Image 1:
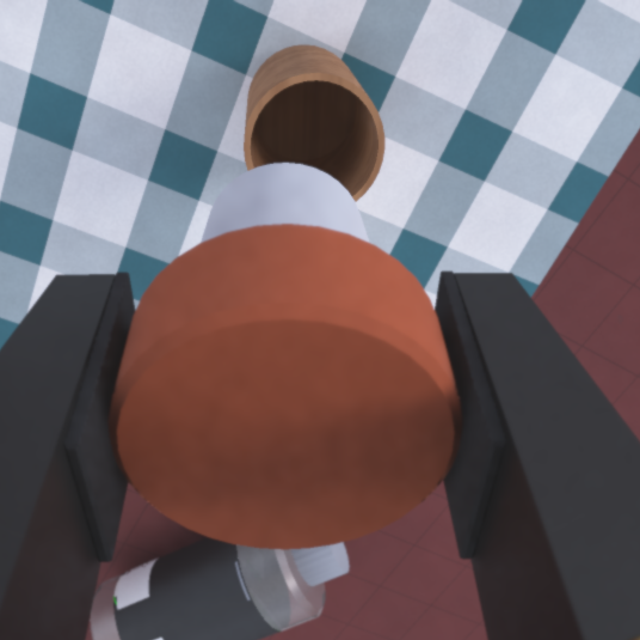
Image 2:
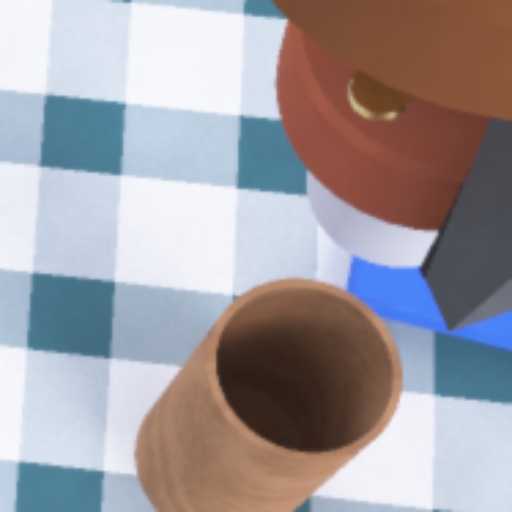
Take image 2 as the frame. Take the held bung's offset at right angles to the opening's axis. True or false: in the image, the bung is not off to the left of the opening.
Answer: False
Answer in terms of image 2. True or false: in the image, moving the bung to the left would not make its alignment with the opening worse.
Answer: False
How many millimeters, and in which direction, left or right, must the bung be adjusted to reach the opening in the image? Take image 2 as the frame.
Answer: 2.7 mm, right
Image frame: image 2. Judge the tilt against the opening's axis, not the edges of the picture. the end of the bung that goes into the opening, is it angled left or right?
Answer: right
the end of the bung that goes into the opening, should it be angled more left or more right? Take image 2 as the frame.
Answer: left
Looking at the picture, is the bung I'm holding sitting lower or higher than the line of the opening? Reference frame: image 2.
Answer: higher
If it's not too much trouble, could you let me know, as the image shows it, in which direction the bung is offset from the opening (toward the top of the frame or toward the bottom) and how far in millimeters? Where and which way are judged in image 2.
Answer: Toward the top of the frame, 6.6 mm
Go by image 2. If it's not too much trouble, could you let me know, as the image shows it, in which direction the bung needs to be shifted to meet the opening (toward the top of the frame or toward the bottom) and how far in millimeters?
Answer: Toward the bottom of the frame, 6.6 mm
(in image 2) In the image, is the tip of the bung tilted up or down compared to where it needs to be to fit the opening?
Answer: up
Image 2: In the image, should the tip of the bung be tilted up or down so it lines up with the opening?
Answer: down
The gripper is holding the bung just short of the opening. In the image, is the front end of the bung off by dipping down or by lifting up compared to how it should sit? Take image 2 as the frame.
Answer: up
